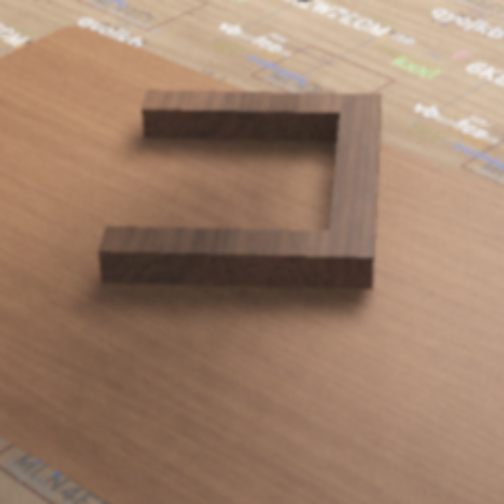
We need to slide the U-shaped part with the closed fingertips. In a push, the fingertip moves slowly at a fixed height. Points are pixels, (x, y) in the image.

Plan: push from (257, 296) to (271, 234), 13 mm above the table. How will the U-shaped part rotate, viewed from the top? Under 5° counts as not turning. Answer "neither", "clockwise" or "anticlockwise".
neither
